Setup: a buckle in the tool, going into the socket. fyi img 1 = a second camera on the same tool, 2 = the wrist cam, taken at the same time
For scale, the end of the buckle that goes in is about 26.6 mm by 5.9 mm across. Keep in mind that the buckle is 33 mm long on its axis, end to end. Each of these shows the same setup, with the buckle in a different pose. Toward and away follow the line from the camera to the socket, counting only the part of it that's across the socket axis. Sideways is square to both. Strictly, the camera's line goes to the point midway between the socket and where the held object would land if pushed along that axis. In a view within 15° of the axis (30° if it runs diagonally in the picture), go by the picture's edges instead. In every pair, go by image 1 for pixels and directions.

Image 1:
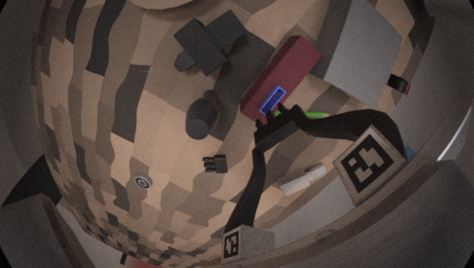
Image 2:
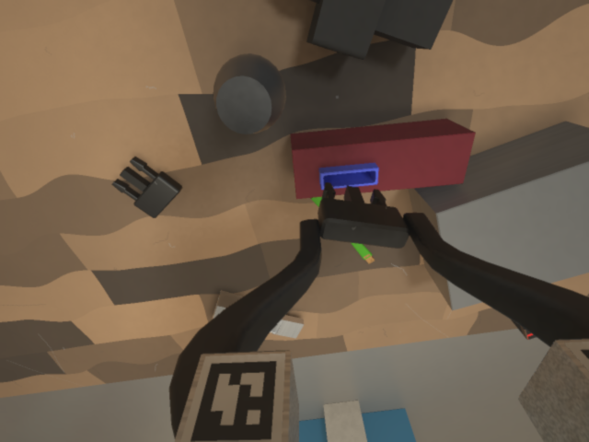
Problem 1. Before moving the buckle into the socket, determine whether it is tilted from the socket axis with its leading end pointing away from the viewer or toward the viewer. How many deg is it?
1.2° toward
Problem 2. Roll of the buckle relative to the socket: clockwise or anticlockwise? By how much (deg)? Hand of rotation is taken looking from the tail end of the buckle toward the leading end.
13.2° clockwise
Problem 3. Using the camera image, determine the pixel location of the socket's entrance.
[272, 101]
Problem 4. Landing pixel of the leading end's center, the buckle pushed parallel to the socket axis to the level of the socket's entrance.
[264, 101]
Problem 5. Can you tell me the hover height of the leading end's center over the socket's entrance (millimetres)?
26.1

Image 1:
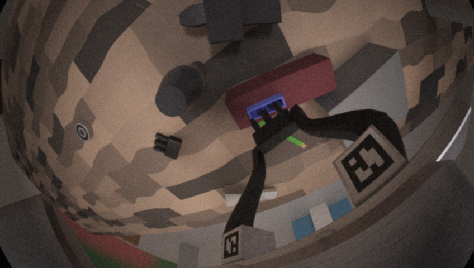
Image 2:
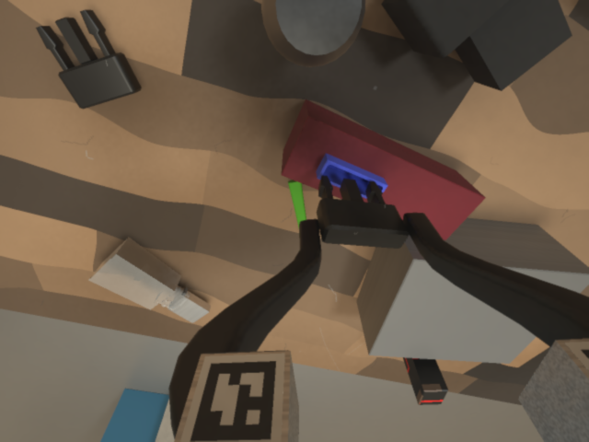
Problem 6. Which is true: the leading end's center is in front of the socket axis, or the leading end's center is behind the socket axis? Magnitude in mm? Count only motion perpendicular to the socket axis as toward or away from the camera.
0.9 mm behind
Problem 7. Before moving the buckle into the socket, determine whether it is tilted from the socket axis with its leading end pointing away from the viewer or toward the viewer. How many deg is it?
5.3° toward
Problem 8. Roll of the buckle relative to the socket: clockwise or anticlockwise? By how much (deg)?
13.9° anticlockwise
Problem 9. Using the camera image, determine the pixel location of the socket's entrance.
[266, 109]
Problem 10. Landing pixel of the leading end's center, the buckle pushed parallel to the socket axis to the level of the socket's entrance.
[263, 111]
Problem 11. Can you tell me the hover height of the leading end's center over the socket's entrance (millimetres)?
2.4
